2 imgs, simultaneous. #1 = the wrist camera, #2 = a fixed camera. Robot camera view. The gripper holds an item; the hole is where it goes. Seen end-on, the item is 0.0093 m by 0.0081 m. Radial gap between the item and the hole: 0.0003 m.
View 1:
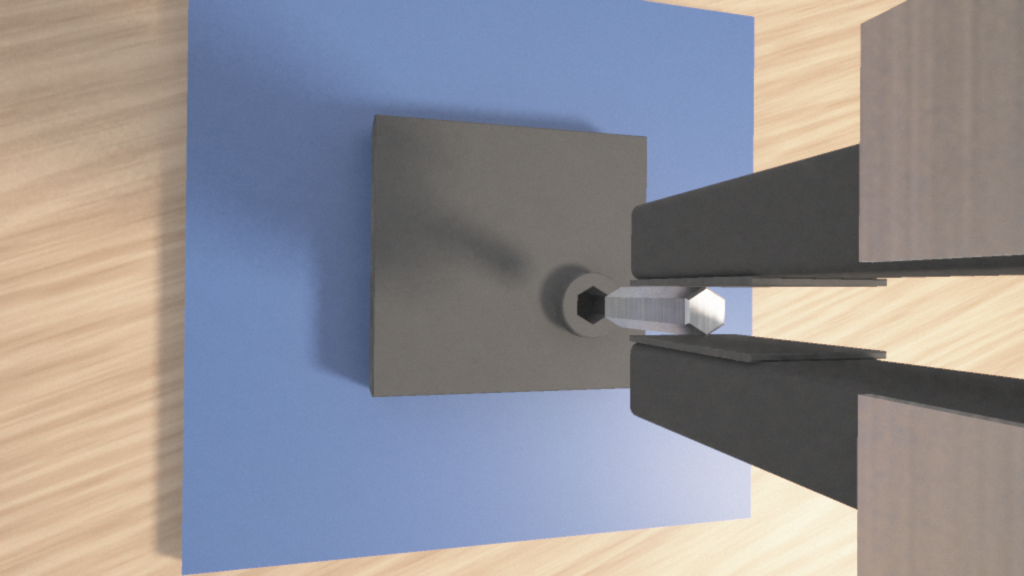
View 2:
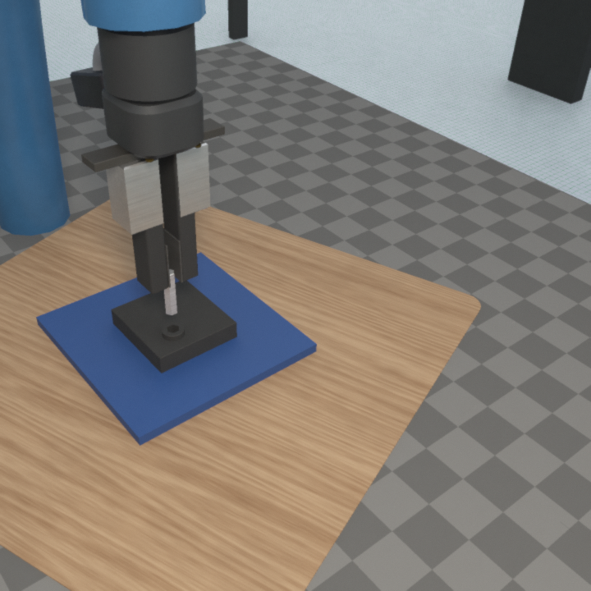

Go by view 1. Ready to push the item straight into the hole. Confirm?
Yes. It's lined up and straight, so slide it straight in.
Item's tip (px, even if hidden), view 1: (620, 307)
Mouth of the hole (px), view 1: (593, 305)
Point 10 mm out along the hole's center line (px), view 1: (609, 306)
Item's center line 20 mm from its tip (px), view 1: (662, 309)
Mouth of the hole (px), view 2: (173, 328)
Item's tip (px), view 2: (171, 312)
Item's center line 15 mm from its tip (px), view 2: (170, 295)
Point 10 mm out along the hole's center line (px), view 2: (172, 318)
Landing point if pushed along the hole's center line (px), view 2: (173, 328)
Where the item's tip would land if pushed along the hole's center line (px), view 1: (593, 305)
